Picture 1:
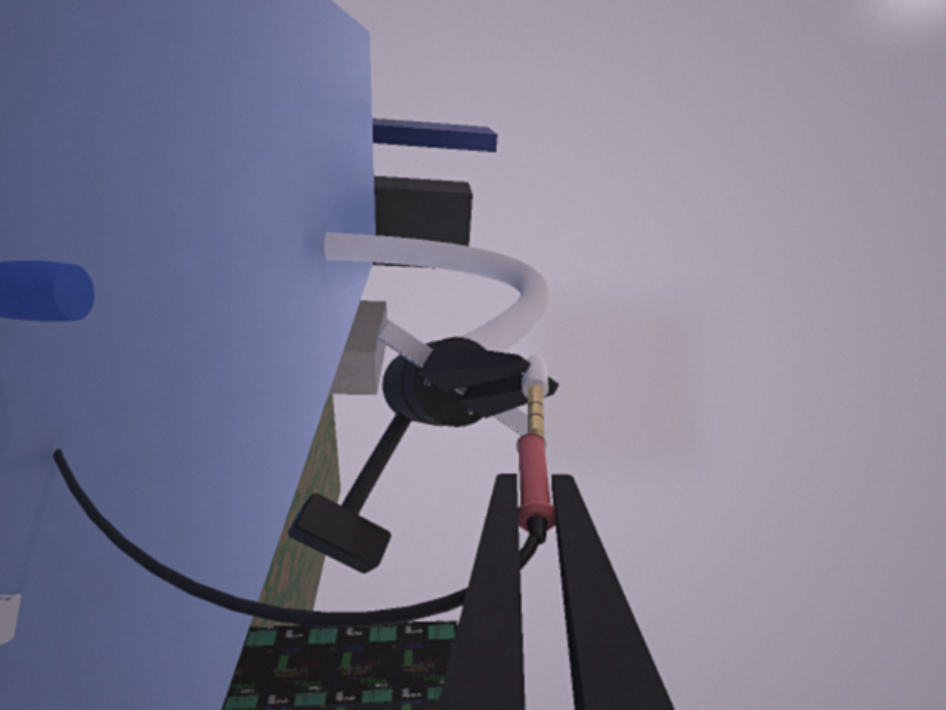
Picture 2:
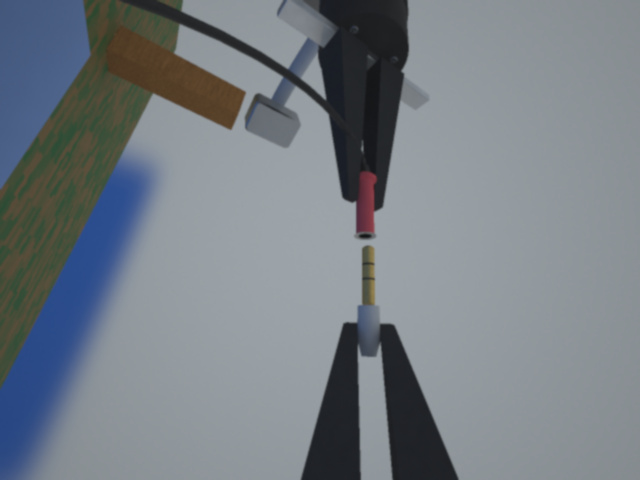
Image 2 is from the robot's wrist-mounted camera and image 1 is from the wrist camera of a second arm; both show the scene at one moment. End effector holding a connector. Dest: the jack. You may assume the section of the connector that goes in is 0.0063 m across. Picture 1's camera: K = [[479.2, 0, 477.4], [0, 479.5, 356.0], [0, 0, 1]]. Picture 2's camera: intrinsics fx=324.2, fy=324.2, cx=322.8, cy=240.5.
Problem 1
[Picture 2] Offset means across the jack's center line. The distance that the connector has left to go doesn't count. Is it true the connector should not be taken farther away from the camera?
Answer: Yes
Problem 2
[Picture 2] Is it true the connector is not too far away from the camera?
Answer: No
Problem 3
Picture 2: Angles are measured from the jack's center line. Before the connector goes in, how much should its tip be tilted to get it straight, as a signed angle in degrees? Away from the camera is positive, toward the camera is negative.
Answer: +4°
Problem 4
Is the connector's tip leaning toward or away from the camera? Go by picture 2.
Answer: It's leaning toward the camera.
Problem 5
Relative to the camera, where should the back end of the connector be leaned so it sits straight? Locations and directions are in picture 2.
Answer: Toward the camera
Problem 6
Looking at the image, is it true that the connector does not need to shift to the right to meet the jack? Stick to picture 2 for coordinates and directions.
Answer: Yes
